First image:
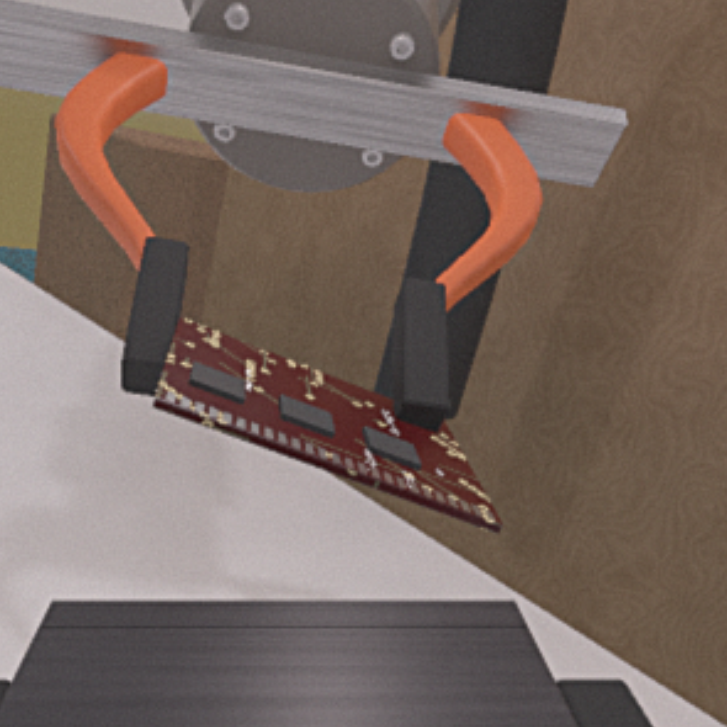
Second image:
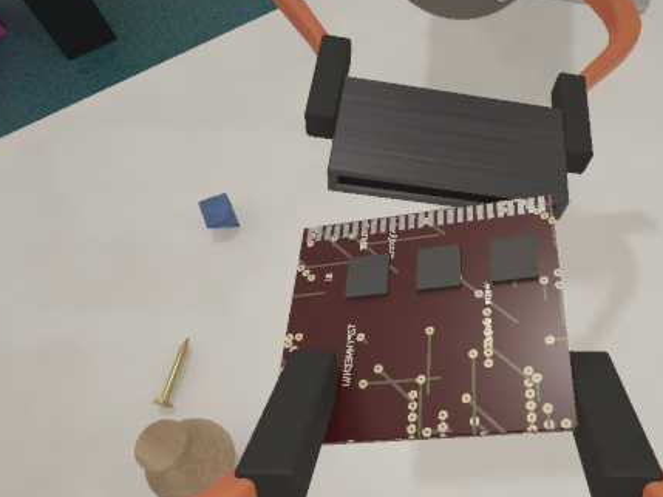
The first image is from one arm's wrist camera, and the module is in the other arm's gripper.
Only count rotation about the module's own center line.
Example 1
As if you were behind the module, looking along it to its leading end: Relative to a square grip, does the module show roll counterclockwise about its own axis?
yes
